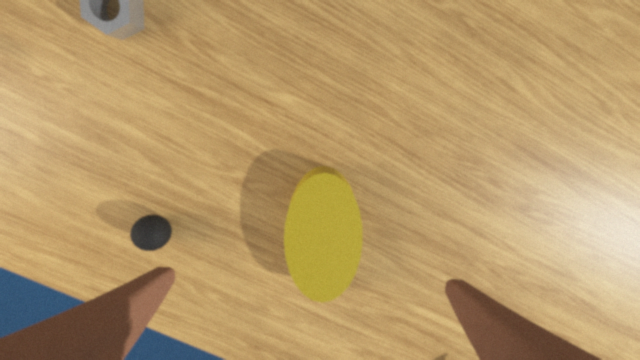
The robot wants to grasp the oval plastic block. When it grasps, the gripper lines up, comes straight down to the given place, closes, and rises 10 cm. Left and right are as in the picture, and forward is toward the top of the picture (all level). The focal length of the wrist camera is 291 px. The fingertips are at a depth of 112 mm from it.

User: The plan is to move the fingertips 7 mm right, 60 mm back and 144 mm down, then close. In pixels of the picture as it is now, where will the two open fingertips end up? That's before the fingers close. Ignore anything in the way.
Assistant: (266, 243) and (380, 248)

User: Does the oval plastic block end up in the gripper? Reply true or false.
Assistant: false

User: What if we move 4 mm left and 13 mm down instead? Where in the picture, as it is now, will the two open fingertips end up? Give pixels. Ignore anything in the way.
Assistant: (180, 257) and (424, 268)

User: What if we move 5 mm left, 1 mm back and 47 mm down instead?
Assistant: (208, 227) and (400, 235)
